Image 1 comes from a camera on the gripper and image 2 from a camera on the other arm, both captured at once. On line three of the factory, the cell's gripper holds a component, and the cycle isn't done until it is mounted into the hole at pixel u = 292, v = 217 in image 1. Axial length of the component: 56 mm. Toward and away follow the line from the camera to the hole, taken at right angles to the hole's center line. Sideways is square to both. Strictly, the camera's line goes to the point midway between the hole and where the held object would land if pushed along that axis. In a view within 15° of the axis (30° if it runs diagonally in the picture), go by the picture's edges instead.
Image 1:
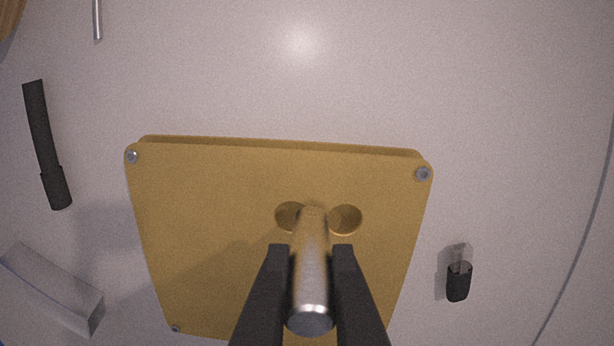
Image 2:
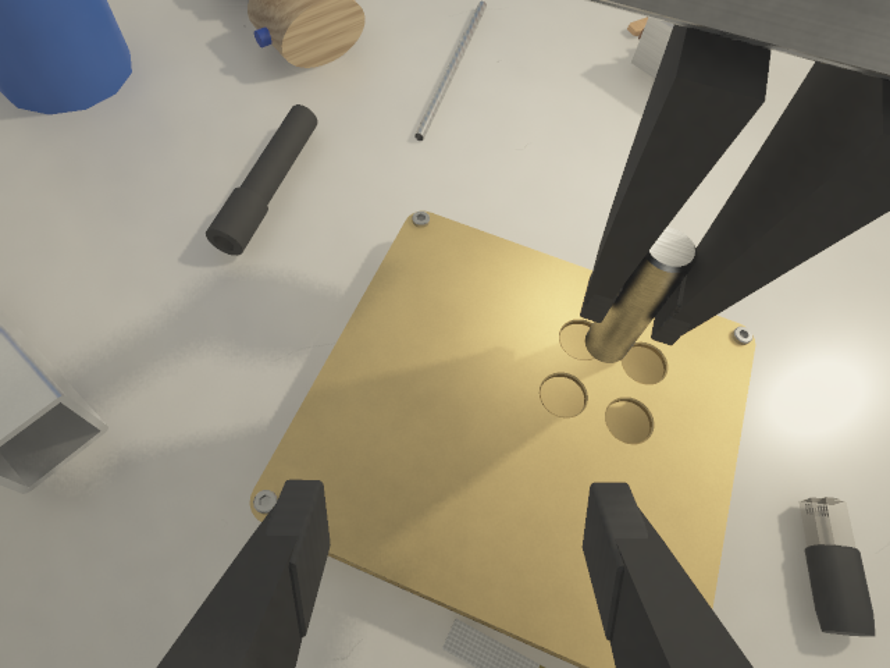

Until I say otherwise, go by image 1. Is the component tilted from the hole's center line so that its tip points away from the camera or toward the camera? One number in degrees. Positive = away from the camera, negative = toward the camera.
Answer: 0
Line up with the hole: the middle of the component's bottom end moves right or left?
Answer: left
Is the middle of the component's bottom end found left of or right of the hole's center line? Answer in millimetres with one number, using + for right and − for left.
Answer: 8.1
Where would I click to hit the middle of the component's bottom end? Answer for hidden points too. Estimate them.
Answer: [310, 219]
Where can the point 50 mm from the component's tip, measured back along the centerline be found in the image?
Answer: [310, 309]
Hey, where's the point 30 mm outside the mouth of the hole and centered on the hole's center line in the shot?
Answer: [287, 262]
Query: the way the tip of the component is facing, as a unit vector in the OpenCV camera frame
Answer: [0.01, -0.40, 0.92]
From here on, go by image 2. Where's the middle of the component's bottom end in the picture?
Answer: [605, 345]
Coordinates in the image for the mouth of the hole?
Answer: [581, 339]
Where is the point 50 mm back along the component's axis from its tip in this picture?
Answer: [661, 260]
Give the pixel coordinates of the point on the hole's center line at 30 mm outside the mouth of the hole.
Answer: [608, 293]
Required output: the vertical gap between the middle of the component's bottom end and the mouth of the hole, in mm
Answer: 1.3 mm
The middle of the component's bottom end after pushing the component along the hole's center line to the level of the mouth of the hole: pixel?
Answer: [604, 346]
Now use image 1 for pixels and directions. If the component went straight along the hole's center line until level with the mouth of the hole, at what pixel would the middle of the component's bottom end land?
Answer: [310, 218]
